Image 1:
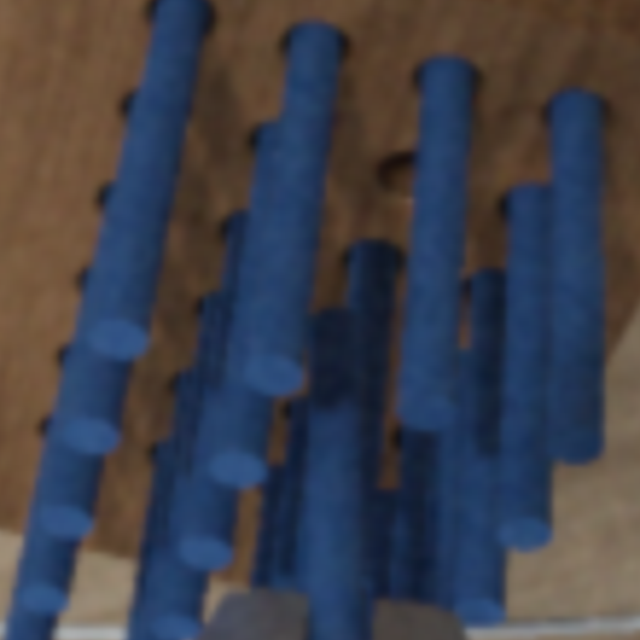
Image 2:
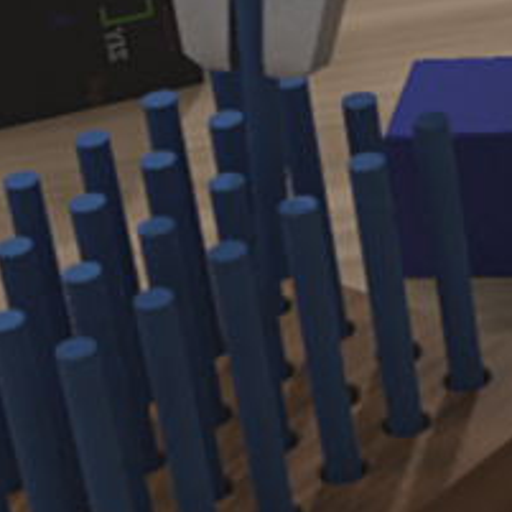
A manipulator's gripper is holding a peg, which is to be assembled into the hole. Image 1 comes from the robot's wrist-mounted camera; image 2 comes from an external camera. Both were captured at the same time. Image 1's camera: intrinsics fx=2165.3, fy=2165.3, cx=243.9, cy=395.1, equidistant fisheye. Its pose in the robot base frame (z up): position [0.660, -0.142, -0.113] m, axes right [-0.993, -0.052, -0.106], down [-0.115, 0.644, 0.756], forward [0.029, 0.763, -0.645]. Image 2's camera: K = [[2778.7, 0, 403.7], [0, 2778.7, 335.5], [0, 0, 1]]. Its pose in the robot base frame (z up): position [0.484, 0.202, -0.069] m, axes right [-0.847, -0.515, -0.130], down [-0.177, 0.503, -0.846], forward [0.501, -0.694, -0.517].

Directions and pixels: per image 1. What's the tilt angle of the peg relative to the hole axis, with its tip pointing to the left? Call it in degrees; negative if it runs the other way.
4.7
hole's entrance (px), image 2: (337, 396)
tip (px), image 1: (335, 324)

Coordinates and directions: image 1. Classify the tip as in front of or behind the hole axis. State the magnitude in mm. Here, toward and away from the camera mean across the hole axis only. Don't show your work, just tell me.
0.7 mm behind
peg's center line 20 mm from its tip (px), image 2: (264, 119)
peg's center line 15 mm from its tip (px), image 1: (335, 472)
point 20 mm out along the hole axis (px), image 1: (395, 355)
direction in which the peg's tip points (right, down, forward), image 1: [0.02, -0.75, 0.66]
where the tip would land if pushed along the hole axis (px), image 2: (299, 392)

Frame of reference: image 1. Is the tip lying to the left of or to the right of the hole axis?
left
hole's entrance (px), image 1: (409, 176)
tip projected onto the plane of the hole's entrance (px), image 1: (350, 177)
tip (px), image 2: (277, 272)
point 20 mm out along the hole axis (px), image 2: (312, 250)

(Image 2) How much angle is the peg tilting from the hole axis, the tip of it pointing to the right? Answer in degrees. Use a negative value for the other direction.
-4.3

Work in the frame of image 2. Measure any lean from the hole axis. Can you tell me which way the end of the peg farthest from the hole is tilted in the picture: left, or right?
Right

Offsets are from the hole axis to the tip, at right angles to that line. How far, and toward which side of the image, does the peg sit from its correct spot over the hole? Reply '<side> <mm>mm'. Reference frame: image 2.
left 4.3mm

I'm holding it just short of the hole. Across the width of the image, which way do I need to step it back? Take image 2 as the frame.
To the right.
